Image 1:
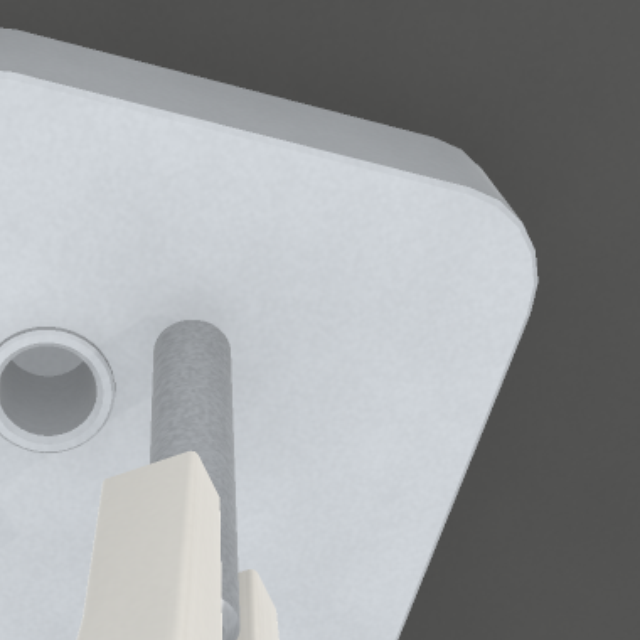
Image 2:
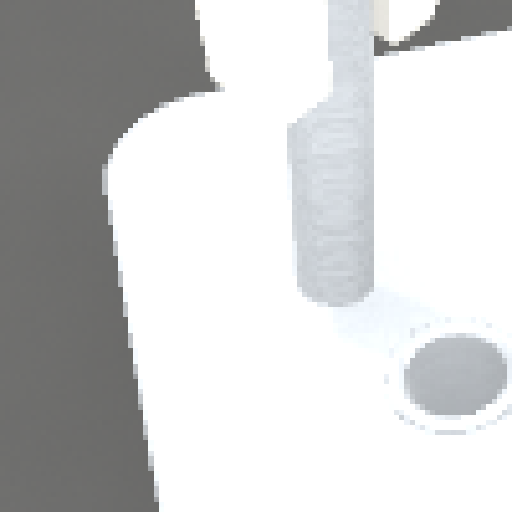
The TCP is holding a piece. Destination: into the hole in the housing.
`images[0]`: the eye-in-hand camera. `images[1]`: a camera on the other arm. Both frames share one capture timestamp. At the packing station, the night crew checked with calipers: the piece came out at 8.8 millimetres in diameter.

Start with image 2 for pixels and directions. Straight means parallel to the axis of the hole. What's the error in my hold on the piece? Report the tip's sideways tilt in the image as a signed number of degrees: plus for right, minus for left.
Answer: -9°
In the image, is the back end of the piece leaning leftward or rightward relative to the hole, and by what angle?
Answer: Rightward, 9°
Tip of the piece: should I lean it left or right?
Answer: Right.
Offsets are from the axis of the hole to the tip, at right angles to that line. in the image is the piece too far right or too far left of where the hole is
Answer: too far left
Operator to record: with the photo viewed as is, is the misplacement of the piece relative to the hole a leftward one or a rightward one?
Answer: Leftward
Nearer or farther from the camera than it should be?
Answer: farther
